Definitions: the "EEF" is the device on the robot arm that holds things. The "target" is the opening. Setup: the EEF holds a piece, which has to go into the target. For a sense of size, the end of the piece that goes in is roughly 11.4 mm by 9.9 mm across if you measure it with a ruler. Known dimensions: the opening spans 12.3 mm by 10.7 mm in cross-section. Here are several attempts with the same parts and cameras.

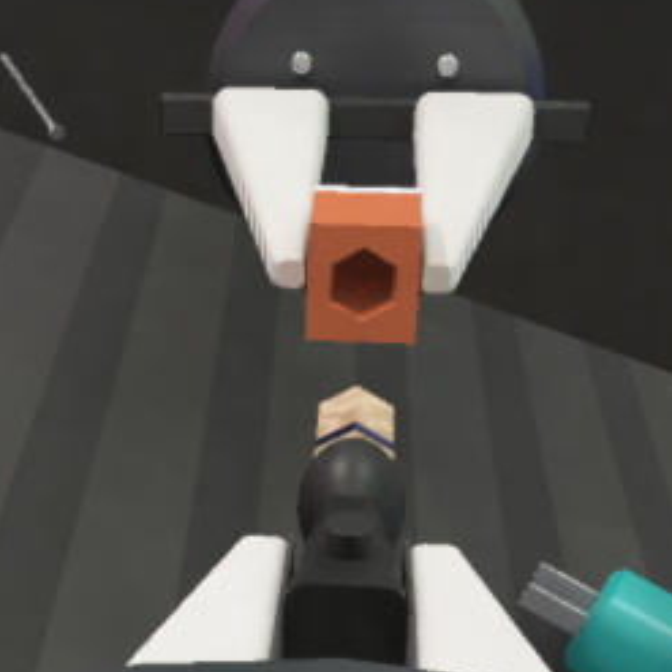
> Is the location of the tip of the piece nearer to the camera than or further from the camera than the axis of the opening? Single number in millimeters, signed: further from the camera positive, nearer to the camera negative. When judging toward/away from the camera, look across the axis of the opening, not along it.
0
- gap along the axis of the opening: 58 mm

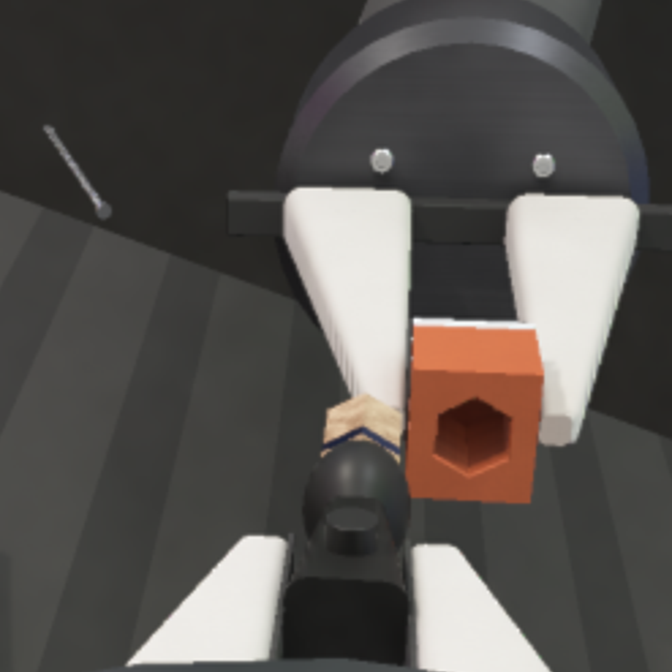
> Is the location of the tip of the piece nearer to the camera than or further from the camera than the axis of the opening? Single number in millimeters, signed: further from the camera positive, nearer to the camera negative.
-8
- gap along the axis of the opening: 17 mm

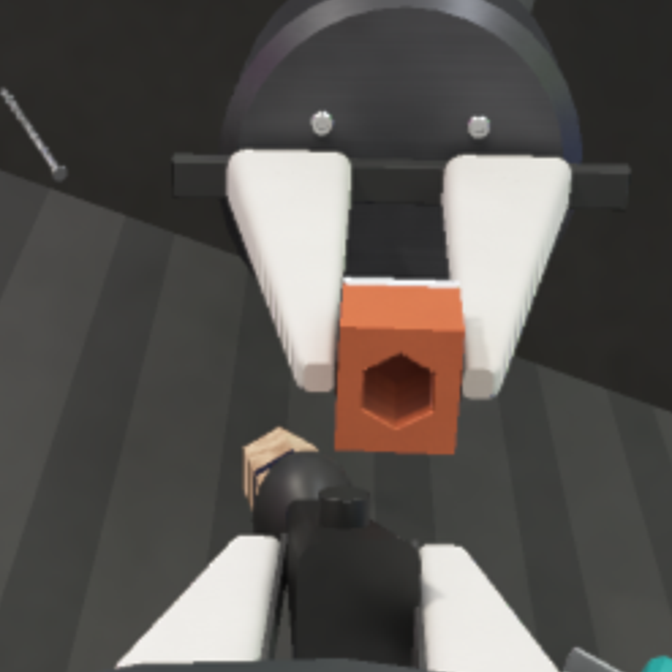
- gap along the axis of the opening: 29 mm

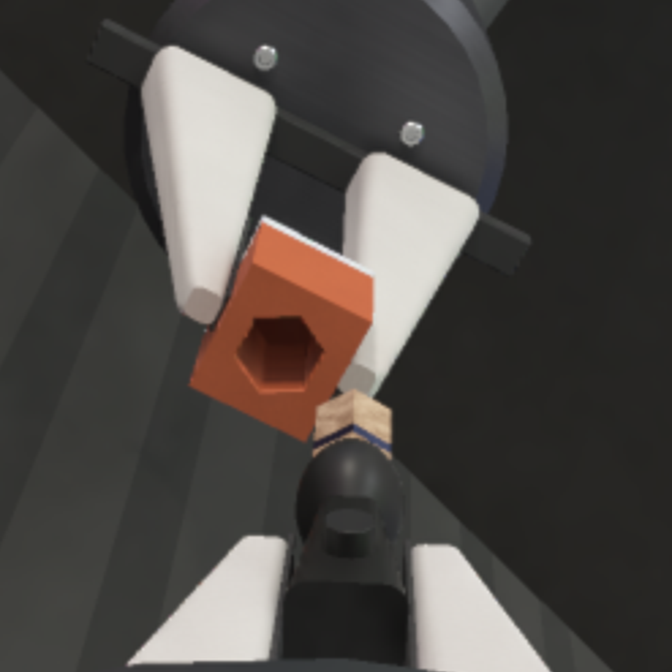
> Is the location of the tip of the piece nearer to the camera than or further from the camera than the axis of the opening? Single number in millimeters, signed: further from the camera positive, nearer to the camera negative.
+6
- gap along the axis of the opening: 9 mm
